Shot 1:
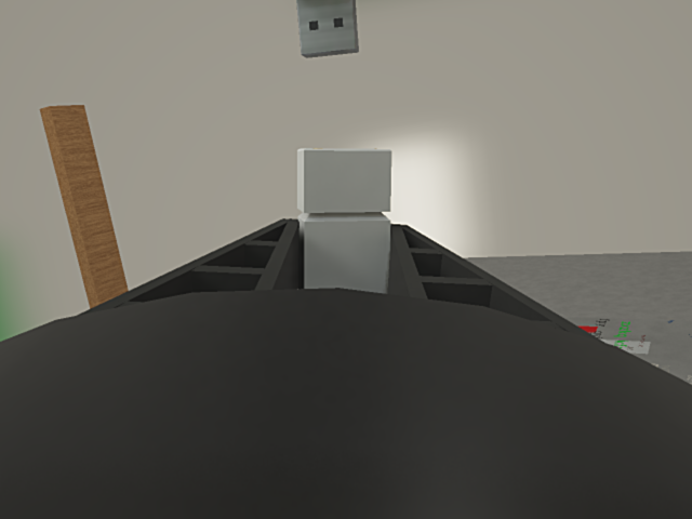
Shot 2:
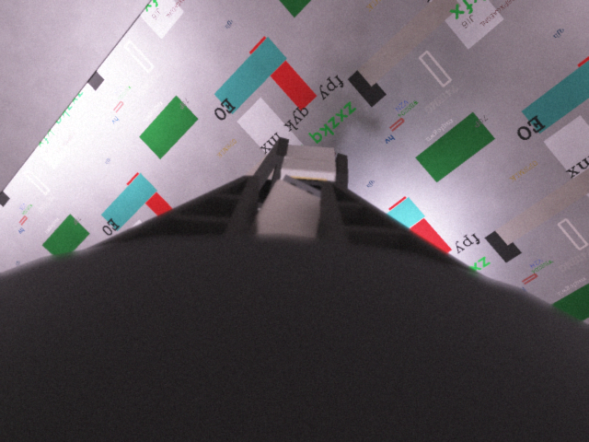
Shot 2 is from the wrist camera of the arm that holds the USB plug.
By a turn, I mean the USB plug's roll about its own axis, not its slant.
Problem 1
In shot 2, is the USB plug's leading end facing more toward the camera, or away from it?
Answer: away
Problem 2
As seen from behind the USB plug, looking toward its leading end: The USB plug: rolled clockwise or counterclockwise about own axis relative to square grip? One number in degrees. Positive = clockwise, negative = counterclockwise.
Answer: 21
